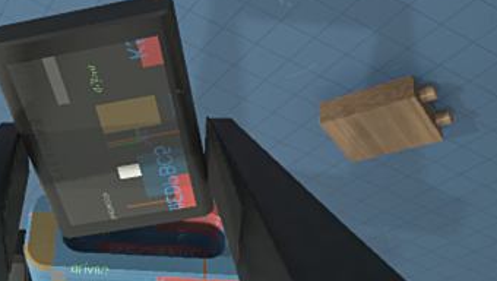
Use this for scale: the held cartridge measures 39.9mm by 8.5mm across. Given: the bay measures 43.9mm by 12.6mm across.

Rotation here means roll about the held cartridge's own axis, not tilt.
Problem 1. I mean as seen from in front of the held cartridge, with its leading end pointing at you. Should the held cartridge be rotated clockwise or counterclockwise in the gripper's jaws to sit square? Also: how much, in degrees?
Clockwise, 2°
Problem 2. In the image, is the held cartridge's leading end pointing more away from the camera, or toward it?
Away
